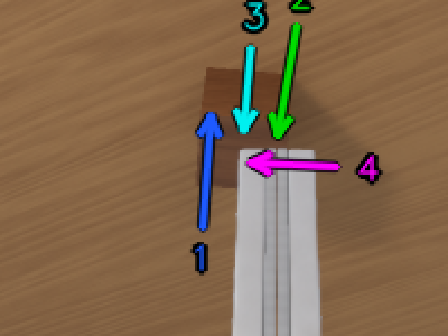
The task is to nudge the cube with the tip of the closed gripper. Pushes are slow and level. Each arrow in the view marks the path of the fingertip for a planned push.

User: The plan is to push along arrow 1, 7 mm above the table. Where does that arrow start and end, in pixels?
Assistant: From (202, 227) to (210, 116)

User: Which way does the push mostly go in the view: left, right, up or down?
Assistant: up

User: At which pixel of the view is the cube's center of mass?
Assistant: (243, 128)

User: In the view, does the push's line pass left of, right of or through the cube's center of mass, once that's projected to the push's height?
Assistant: Left of it

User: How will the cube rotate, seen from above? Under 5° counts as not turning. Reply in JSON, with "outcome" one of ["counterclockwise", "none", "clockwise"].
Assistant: {"outcome": "clockwise"}
